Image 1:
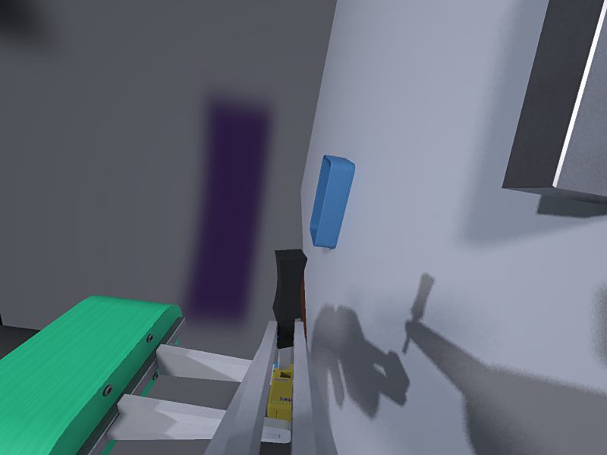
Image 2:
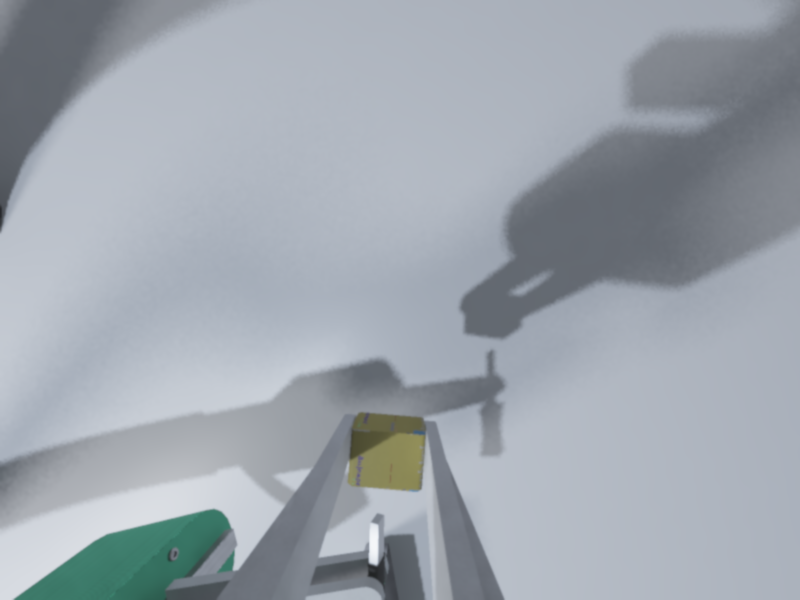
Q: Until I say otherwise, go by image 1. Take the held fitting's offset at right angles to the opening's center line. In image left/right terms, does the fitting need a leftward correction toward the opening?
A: No
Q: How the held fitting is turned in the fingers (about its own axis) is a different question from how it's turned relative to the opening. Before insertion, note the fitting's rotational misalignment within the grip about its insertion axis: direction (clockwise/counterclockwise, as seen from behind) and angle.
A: Counterclockwise, 17°
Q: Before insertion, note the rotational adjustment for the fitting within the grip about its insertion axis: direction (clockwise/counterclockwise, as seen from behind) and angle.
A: Clockwise, 17°
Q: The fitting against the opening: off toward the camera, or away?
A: toward the camera
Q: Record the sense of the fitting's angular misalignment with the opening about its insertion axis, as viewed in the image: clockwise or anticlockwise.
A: anticlockwise
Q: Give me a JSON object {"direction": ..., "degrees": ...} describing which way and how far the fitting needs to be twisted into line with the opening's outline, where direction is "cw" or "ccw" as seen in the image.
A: {"direction": "cw", "degrees": 20}
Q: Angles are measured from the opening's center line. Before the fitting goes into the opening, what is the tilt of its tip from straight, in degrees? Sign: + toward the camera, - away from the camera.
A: +3°
